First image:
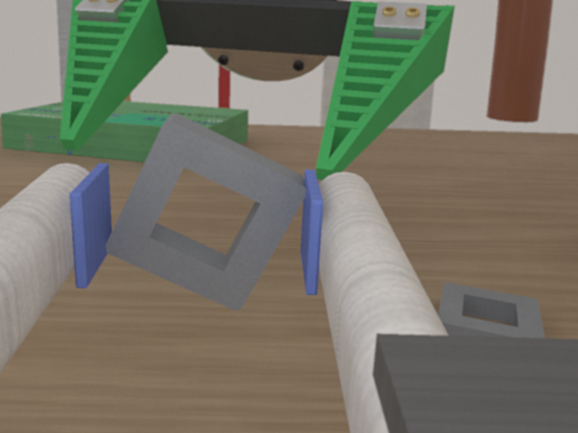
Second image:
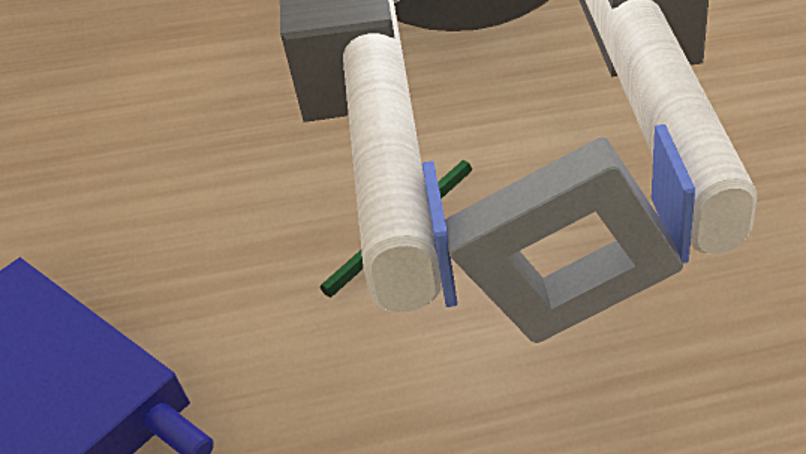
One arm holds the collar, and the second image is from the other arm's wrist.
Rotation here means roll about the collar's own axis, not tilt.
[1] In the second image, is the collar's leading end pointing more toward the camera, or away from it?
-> toward
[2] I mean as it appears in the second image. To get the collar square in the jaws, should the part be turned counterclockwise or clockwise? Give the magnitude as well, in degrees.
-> 25.3° clockwise
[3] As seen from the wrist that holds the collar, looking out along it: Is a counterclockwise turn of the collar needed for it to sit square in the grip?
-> yes
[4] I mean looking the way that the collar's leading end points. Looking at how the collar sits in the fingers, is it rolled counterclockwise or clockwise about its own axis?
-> clockwise
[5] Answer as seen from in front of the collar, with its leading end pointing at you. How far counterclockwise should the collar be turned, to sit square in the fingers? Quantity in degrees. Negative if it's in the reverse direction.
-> -25.3
